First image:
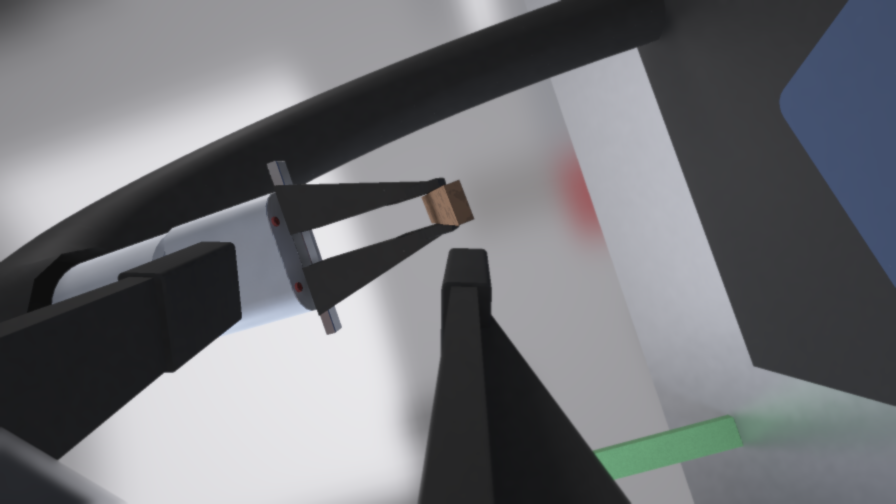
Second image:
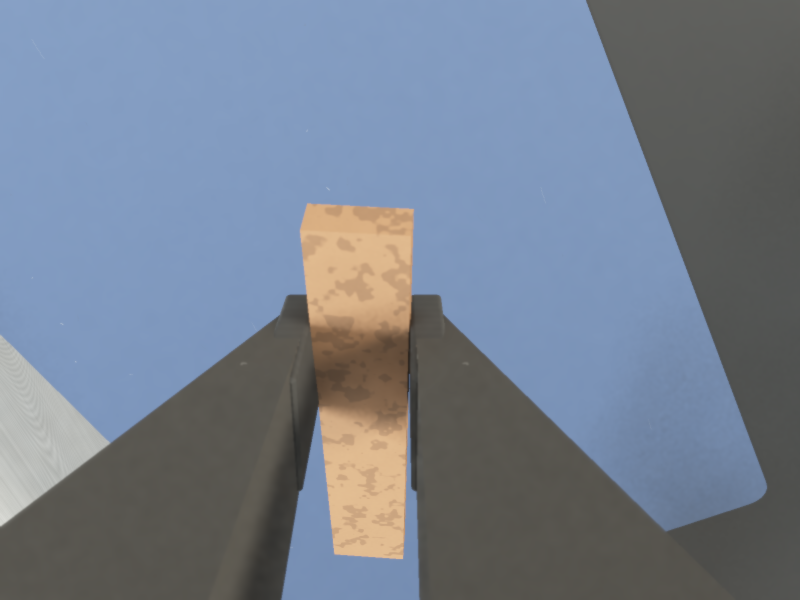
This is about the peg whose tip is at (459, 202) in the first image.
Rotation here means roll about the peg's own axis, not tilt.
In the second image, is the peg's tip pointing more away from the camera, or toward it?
Away
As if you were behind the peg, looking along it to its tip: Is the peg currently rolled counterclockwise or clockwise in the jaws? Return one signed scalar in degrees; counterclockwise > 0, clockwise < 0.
-4
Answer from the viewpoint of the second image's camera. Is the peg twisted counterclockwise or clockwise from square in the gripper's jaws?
Clockwise
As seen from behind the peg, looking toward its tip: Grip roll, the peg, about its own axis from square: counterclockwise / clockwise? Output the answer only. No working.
Clockwise
